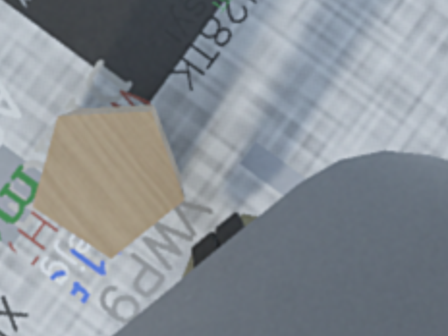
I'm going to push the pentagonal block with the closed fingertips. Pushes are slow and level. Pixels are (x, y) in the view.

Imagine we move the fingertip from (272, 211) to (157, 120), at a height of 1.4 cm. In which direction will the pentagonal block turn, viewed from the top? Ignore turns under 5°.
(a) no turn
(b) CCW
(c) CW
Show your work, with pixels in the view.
In the view, it goes mostly left.
The center of mass is at (113, 168).
The push's line passes above the center of mass.
Pushing left, above the center of mass, turns it counterclockwise.
Answer: b
